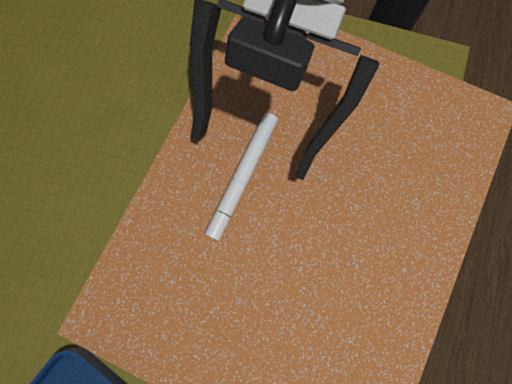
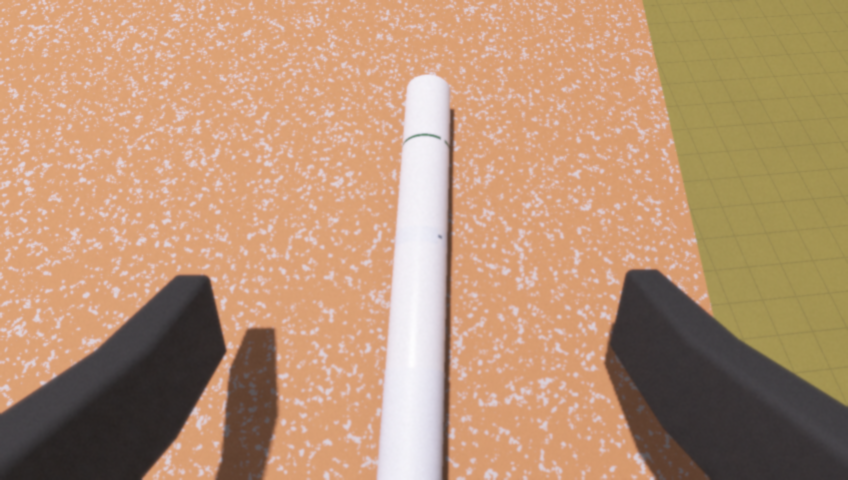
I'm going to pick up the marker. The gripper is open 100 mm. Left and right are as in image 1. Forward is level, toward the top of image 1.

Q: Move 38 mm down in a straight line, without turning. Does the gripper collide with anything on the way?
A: Yes.
